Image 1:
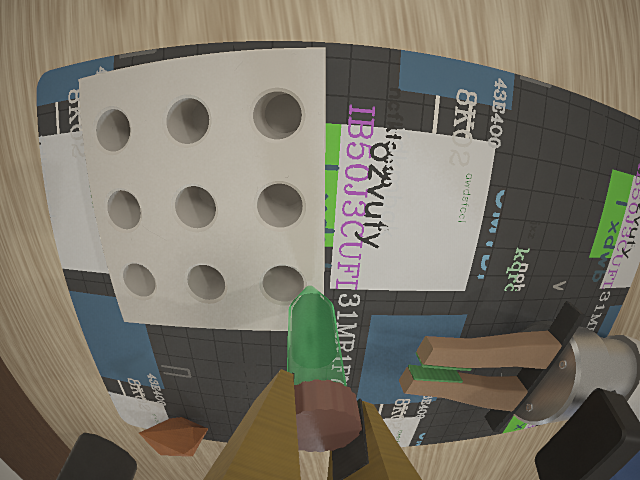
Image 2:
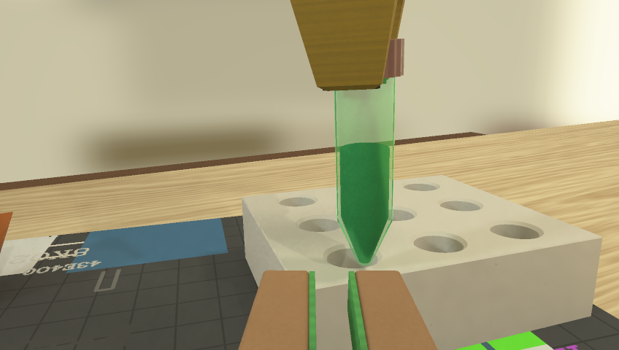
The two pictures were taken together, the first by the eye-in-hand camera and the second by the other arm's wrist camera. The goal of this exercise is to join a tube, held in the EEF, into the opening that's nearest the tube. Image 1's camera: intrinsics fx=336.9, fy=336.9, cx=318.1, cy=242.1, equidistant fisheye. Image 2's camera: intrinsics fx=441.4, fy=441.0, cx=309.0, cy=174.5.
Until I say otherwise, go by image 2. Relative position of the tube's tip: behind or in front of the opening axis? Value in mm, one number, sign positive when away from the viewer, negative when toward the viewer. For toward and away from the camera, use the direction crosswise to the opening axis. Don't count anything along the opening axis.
-11.3

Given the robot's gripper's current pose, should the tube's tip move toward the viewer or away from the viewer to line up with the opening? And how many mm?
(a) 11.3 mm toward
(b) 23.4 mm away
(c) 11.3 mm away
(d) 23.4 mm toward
c

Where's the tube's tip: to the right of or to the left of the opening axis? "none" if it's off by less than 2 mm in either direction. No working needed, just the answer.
right

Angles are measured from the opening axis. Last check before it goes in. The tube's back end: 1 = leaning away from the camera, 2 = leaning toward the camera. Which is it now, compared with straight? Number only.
2

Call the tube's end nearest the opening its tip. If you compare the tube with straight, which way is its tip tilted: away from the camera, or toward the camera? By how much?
Away from the camera, 3 degrees

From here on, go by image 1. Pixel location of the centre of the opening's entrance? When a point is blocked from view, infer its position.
(283, 285)

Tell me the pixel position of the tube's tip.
(309, 289)

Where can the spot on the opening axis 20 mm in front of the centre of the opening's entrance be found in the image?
(278, 311)

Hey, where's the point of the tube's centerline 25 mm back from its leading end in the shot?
(312, 325)

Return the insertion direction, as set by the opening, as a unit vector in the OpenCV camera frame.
[-0.01, -0.39, 0.92]

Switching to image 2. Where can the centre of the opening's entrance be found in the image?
(352, 255)

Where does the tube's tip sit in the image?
(364, 262)

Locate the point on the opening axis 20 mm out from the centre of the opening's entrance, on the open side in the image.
(352, 203)

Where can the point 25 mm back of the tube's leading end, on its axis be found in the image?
(364, 194)

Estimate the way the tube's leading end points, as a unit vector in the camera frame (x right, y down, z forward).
[0.04, 0.95, 0.30]

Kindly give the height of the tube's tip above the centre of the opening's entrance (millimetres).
2.5

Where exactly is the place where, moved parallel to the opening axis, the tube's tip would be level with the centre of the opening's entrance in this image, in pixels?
(364, 269)

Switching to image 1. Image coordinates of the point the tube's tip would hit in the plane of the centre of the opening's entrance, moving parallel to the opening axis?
(309, 286)
